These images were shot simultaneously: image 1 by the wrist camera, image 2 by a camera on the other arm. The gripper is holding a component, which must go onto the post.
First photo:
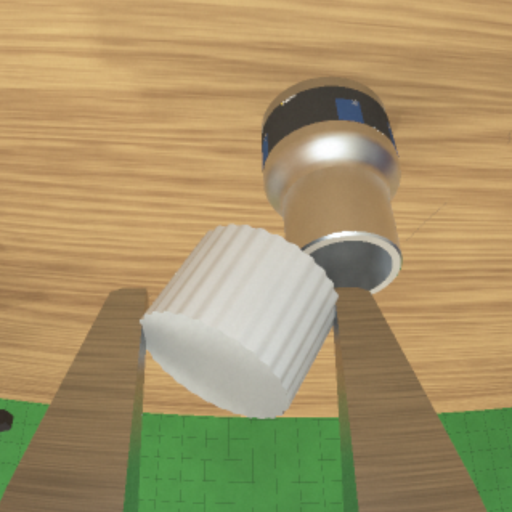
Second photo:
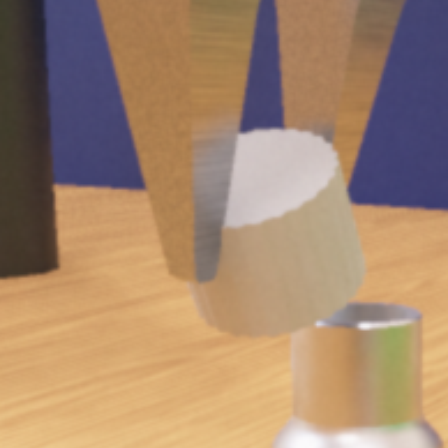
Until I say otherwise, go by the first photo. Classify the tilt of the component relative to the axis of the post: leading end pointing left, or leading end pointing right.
Right
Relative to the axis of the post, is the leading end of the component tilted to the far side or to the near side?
Far side
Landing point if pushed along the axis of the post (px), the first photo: (265, 252)
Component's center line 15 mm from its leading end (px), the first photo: (230, 339)
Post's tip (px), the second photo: (357, 312)
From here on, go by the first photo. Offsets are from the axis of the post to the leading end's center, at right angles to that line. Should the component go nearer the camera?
No
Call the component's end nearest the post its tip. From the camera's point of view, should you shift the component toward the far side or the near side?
The far side
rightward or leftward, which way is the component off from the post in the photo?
leftward
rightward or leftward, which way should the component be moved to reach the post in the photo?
rightward
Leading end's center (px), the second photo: (281, 283)
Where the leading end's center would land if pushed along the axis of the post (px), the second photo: (282, 325)
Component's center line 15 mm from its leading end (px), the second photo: (258, 212)
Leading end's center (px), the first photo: (266, 282)
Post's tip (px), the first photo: (345, 270)
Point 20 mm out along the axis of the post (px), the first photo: (356, 351)
